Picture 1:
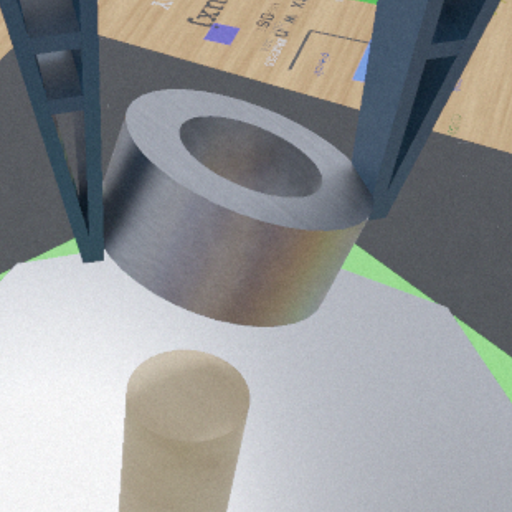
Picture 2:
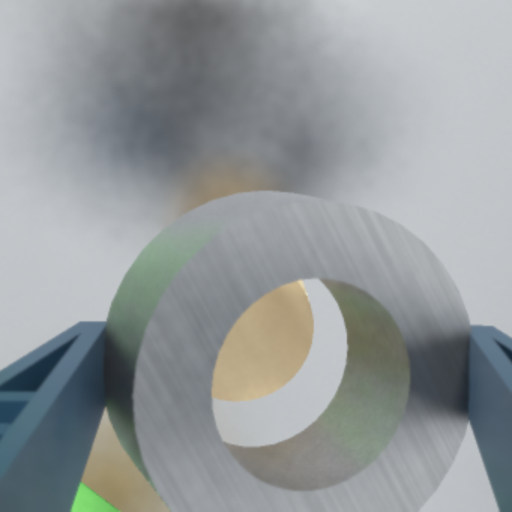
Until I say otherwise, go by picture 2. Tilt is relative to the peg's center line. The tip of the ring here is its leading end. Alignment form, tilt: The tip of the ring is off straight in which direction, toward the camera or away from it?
The tip is off straight by 4° away from the camera.

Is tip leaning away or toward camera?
away

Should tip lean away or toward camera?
toward

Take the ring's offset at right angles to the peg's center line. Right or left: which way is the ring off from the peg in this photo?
It's off to the right.

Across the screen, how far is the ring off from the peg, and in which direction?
2 mm to the right

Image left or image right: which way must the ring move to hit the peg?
Image left

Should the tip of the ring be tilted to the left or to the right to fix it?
The tip should be tilted to the right.

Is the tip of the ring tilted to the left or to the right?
The tip is tilted to the left.

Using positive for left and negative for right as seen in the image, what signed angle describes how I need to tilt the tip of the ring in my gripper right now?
-17°

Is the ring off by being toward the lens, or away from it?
Toward the lens, 4 mm.
